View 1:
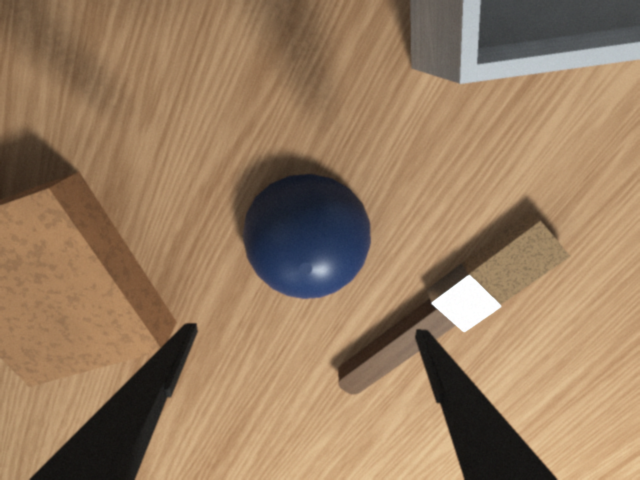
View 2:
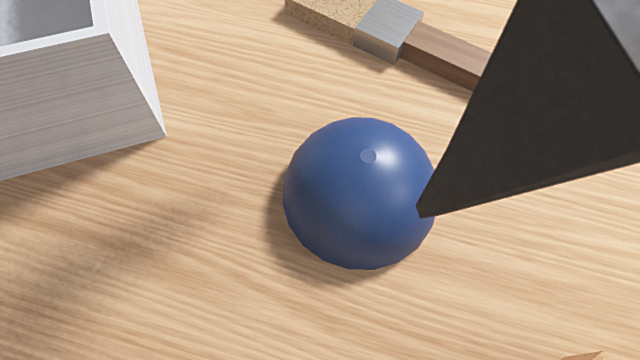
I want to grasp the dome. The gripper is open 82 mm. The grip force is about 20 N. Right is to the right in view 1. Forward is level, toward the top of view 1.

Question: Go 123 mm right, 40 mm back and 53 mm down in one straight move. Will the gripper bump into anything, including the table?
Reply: No
